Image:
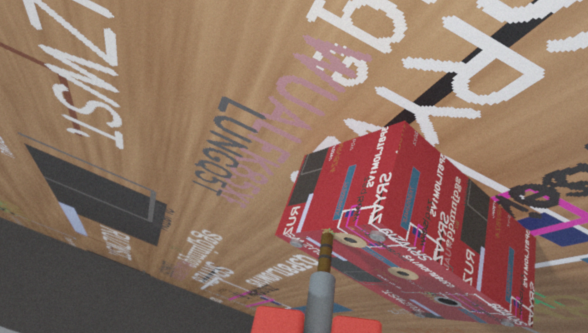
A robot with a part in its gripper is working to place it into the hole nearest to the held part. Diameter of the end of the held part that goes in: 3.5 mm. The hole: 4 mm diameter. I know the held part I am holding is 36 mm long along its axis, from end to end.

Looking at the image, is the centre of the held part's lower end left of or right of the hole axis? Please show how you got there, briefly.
Tip at (327, 235), hole at (350, 240)
Gap along the axis ≈ 0.6 mm
Pushed straight in, it lands at (328, 233)
Its miss has a component of 23.3 px left
Scale that way ≈ 3.54 px/mm
Offset = 23.3 / 3.54 = 6.6 mm
So: Left
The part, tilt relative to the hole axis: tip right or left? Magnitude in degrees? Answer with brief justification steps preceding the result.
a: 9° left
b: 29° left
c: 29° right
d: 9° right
Tip at (327, 235)
20 mm back along its center line: (320, 300)
If it were straight, that would be at (305, 305)
The difference has a component of 12.9 px right
At about 3.95 px/mm, that's 12.9 / 3.95 = 3.3 mm
Its back end leans asin(3.3 / 20) = 9° that way, so its tip points left
So: a
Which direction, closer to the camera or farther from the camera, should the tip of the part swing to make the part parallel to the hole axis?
Closer
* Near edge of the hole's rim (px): (351, 238)
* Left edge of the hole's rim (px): (343, 238)
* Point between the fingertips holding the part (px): (317, 329)
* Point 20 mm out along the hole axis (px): (330, 311)
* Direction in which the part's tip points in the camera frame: [0.11, -0.65, 0.75]
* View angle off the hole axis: 71°
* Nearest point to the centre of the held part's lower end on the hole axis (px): (349, 242)
